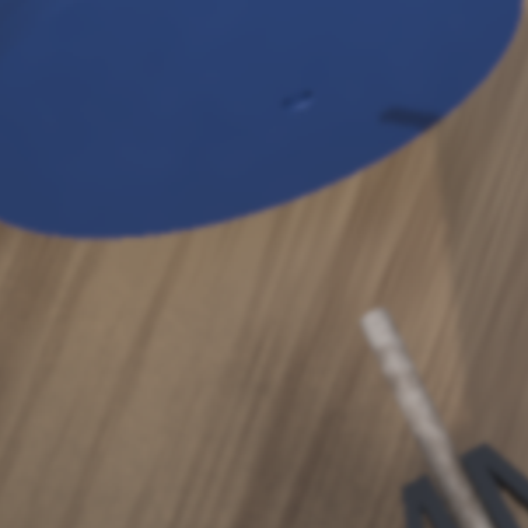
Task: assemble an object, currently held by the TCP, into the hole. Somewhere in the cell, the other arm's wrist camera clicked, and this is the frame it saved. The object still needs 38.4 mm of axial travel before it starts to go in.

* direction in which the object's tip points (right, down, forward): [-0.44, -0.81, 0.38]
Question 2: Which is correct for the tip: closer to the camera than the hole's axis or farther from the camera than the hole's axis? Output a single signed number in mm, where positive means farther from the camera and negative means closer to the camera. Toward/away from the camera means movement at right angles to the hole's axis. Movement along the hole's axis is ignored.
-8.7
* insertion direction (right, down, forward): [-0.37, -0.87, 0.34]
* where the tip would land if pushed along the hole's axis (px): (281, 78)
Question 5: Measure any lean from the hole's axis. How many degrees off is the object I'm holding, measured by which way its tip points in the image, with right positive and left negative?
-4°
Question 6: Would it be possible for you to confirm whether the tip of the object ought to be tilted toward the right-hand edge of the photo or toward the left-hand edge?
It ought to be tilted toward the right-hand edge.
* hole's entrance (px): (298, 101)
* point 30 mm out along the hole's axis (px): (367, 278)
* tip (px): (373, 316)
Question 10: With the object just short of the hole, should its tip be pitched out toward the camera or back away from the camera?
Out toward the camera
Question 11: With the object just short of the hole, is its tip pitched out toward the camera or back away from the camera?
Back away from the camera
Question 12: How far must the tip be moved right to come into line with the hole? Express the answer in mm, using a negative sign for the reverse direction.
1.0
